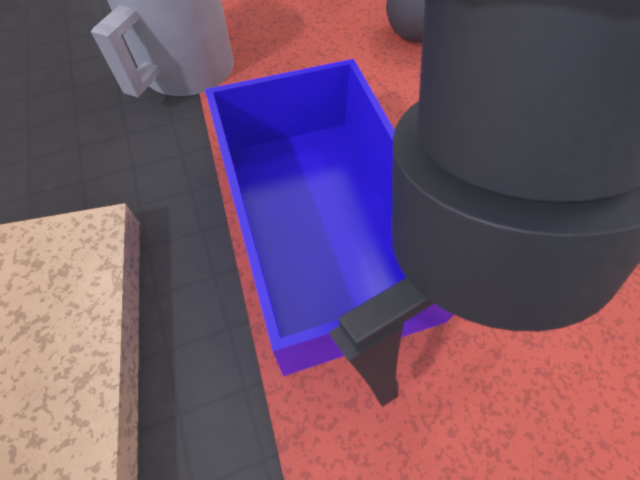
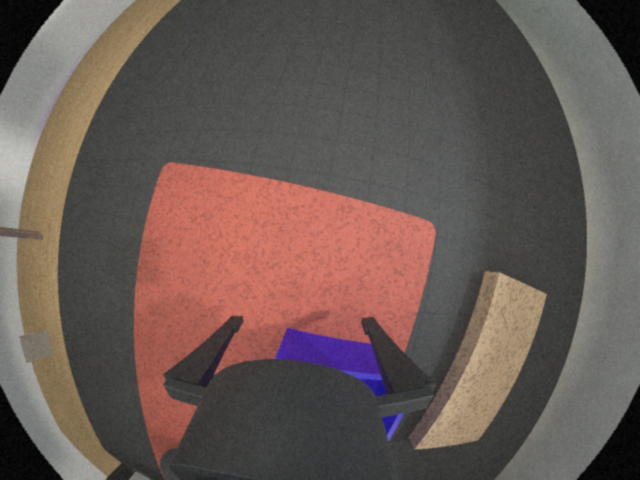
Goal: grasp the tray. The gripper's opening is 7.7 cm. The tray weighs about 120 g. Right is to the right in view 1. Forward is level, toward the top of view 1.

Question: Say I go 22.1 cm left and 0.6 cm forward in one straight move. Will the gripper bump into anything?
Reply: Yes
